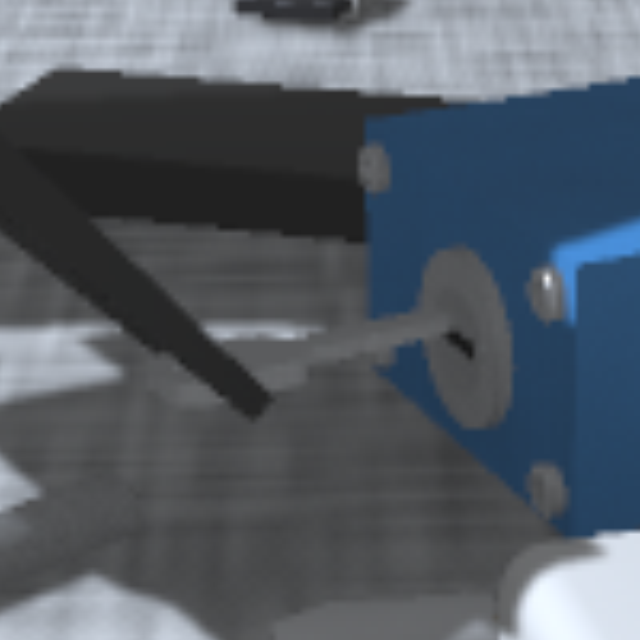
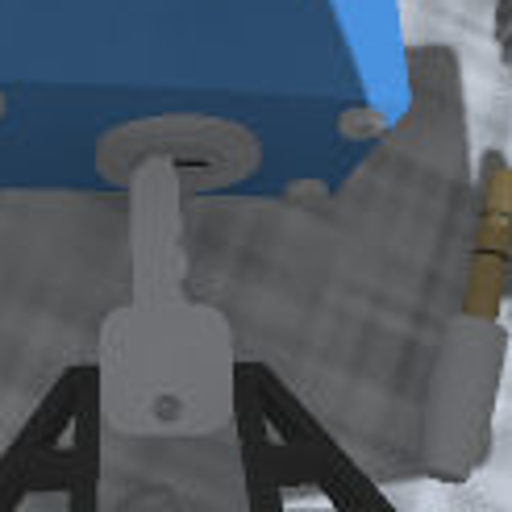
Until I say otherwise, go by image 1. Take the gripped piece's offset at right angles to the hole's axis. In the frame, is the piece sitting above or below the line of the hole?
Above
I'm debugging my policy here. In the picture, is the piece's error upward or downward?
Upward
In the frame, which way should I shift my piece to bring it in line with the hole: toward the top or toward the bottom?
bottom
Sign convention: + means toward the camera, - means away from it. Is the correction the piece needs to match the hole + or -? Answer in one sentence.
The correction is +.
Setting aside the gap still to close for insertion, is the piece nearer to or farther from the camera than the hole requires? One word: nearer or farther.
farther
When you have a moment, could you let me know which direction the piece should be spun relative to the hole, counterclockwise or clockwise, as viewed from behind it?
Clockwise
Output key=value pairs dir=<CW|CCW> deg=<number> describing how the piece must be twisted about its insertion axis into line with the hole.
dir=CW deg=10
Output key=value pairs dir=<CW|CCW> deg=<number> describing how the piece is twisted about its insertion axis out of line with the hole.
dir=CCW deg=10
